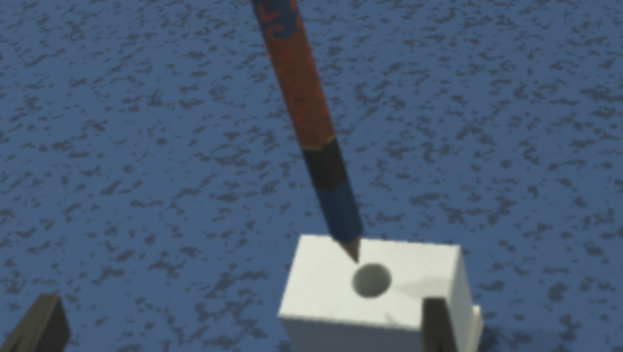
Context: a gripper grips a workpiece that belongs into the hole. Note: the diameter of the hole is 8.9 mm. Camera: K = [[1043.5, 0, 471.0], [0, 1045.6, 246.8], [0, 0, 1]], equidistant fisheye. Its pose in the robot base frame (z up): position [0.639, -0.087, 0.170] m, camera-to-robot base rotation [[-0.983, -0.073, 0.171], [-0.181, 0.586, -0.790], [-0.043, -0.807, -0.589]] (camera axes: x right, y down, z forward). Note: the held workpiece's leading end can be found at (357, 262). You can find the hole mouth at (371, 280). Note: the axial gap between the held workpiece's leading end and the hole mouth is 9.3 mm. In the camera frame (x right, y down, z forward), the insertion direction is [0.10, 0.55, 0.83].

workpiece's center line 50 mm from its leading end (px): (306, 106)
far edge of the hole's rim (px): (366, 264)
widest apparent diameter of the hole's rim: 40 px
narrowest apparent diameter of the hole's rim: 34 px
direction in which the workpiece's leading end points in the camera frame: [0.09, 0.55, 0.83]
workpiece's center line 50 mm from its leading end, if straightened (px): (301, 107)
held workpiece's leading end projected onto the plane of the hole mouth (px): (365, 285)
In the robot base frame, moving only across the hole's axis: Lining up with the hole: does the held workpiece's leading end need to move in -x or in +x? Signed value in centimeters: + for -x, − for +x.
0.11
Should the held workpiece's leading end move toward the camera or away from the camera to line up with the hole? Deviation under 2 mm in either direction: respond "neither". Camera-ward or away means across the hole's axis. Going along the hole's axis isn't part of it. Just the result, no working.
neither
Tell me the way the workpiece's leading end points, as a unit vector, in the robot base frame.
[0.02, -0.35, -0.94]
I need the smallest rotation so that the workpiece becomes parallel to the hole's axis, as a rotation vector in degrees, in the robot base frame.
[0, 1, 0]
